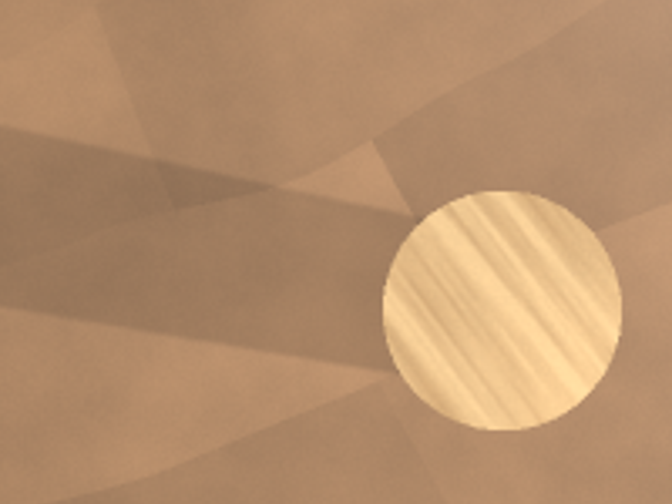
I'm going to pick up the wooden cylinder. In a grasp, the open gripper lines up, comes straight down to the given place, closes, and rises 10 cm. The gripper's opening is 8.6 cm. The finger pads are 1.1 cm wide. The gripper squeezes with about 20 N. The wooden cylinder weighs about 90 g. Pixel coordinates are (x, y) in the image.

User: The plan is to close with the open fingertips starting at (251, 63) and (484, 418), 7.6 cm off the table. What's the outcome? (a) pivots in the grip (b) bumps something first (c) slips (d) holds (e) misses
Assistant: b
